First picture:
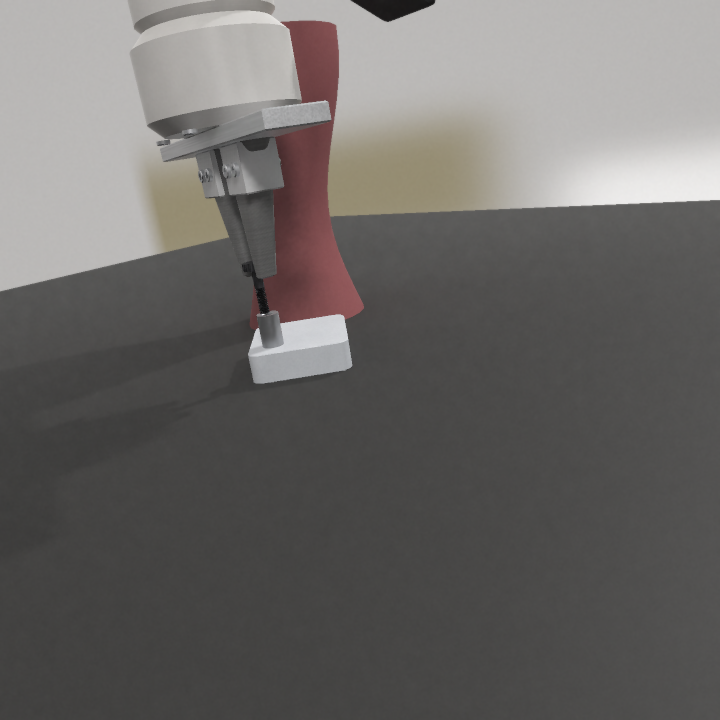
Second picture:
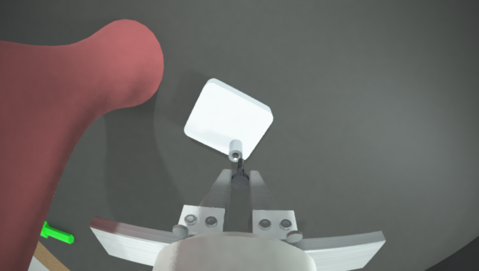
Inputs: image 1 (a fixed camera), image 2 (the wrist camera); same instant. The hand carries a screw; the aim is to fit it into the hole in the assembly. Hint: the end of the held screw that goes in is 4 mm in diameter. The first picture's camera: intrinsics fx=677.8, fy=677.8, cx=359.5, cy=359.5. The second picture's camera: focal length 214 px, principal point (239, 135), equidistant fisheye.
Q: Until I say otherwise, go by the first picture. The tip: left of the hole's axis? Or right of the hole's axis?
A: Left
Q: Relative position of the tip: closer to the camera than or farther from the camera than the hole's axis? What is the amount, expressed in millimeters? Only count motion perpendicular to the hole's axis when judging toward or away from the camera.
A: 4 mm closer
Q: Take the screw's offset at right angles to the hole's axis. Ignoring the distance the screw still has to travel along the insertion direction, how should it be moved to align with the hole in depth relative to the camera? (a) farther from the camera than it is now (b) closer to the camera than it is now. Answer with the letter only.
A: a
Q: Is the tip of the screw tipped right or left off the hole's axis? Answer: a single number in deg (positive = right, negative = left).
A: 0.9
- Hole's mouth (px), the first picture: (267, 313)
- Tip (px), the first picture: (265, 312)
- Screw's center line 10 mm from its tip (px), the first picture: (259, 287)
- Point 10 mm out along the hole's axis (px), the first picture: (262, 288)
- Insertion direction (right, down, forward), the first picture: [0.15, 0.94, 0.30]
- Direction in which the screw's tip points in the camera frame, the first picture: [0.16, 0.94, 0.29]
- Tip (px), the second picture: (241, 160)
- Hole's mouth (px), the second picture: (235, 156)
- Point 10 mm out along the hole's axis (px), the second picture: (235, 166)
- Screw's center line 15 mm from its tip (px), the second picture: (240, 176)
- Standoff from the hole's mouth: 1 mm
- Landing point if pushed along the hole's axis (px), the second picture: (241, 159)
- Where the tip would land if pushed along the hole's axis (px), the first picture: (265, 316)
